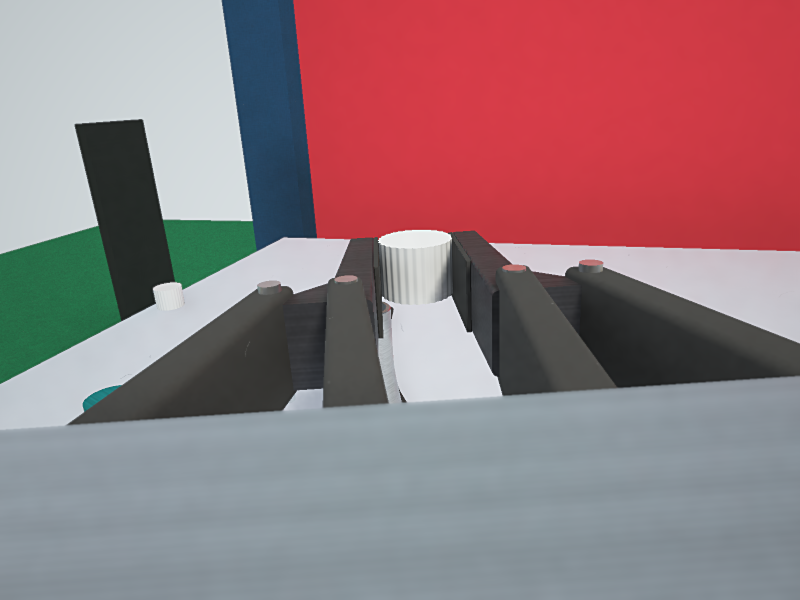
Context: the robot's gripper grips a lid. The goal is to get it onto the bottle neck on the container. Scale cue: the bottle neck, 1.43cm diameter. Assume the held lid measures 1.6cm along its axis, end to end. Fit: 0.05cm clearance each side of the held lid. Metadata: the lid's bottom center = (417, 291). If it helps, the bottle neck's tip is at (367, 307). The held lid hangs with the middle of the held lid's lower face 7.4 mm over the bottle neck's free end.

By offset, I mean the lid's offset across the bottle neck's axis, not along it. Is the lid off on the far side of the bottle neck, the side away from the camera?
No
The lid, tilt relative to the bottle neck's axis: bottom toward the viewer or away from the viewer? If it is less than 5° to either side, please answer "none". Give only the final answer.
none
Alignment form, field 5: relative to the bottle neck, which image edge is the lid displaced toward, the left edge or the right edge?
Right edge
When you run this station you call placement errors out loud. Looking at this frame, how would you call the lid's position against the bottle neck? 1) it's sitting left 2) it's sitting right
2
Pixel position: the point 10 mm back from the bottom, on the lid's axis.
(415, 258)
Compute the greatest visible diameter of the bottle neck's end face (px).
46
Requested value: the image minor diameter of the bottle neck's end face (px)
16
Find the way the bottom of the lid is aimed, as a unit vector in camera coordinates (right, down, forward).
[0.06, 0.94, 0.35]
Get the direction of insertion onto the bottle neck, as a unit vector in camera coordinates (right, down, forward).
[0.05, 0.94, 0.34]
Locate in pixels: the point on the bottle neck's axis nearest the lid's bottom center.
(365, 285)
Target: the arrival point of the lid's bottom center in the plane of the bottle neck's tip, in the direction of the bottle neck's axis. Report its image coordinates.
(418, 315)
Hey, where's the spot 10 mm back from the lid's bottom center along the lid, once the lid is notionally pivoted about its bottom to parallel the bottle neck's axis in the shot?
(415, 258)
